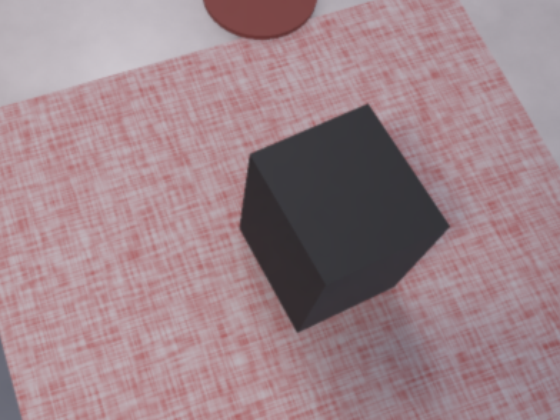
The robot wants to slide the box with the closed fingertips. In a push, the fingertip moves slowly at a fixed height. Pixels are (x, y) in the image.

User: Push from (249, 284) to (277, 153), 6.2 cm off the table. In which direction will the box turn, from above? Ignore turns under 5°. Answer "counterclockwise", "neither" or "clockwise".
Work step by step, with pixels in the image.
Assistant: In the image, it goes mostly up.
The center of mass is at (329, 227). Projected to the push's height, it's at (337, 211).
The push's line passes left of the center of mass.
Pushing up, left of the center of mass, turns it clockwise.
Answer: clockwise
